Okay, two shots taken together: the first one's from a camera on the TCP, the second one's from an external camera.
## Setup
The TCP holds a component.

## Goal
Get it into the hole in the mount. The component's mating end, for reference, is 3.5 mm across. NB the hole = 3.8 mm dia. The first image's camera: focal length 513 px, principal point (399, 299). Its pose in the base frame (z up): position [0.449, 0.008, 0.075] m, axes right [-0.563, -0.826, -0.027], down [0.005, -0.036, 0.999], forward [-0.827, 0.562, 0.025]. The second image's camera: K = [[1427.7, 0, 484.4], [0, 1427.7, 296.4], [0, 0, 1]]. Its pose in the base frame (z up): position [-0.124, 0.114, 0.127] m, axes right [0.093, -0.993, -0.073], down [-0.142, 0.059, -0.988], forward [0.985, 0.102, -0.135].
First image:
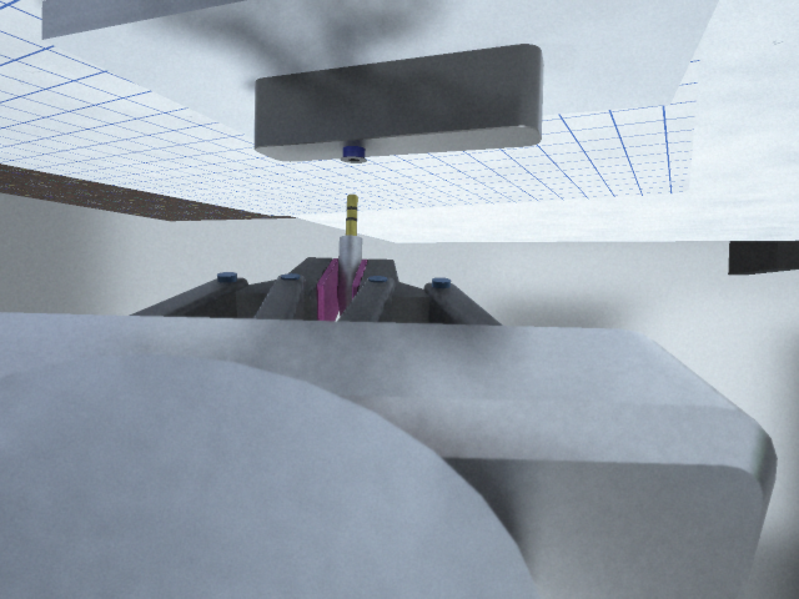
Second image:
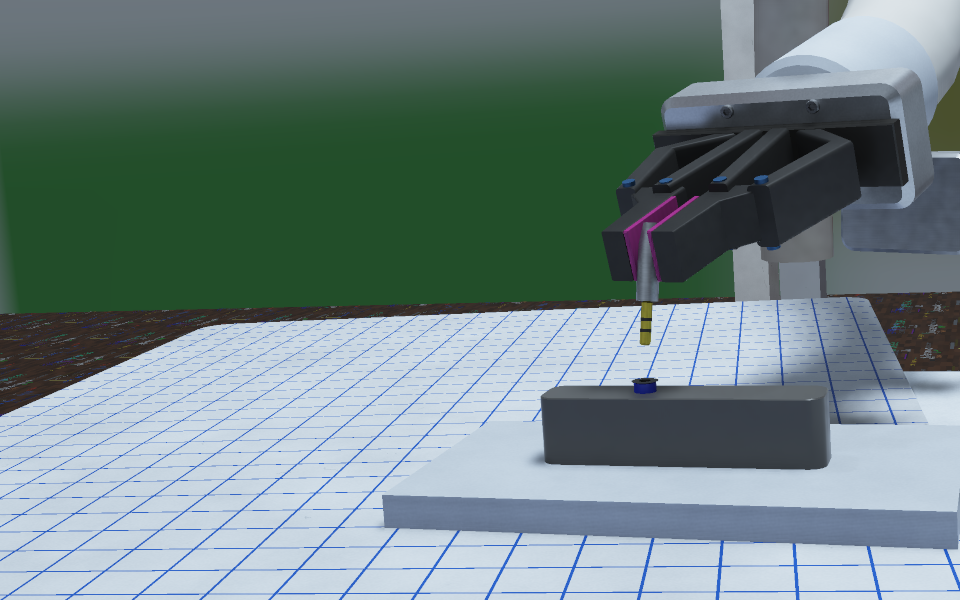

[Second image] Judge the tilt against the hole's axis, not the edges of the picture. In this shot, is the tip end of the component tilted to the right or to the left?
It's tilted to the left.

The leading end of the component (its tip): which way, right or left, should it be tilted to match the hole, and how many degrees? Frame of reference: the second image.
Right, 6°

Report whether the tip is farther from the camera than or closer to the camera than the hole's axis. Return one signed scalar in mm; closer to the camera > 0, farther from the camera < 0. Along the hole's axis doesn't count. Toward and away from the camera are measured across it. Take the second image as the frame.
-1.1

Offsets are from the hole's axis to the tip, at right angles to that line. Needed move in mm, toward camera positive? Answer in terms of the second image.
1.1 mm

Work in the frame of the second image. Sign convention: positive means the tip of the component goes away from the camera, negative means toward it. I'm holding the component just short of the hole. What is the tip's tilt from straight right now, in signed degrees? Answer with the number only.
-9
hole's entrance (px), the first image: (353, 160)
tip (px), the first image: (352, 195)
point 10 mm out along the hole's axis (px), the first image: (353, 191)
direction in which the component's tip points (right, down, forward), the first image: [0.02, -0.99, 0.16]
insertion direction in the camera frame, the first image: [0.03, -1.00, -0.02]
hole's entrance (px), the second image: (644, 380)
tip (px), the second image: (645, 345)
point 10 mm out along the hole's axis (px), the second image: (642, 349)
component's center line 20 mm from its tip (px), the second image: (647, 282)
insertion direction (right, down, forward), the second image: [0.07, 0.99, 0.14]
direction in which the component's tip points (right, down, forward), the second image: [-0.05, 1.00, 0.00]
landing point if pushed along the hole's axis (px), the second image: (647, 380)
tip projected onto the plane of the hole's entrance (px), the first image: (353, 159)
